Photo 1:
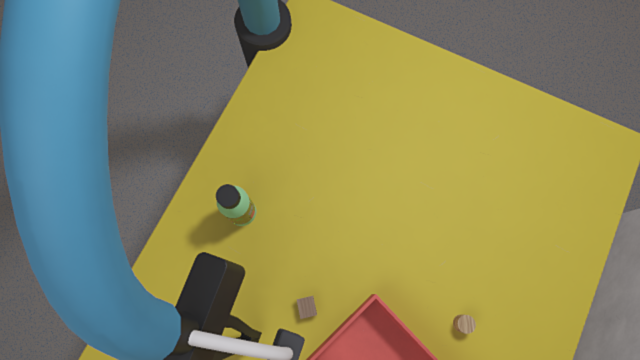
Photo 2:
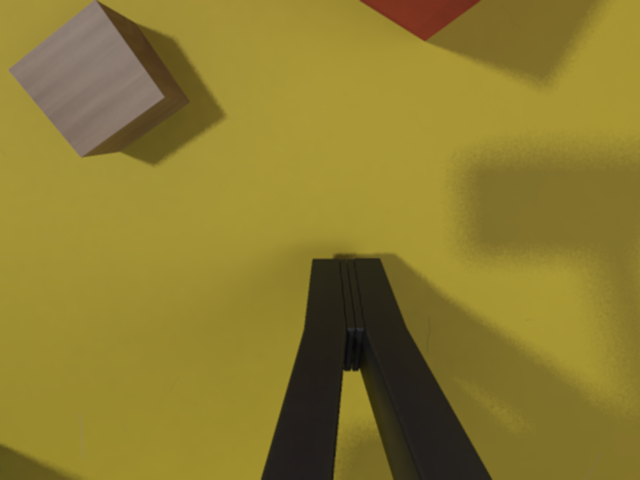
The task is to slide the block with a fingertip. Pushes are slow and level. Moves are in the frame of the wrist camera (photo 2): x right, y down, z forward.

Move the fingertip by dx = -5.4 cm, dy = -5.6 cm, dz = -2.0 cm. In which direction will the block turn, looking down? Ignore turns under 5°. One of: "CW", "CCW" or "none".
CCW
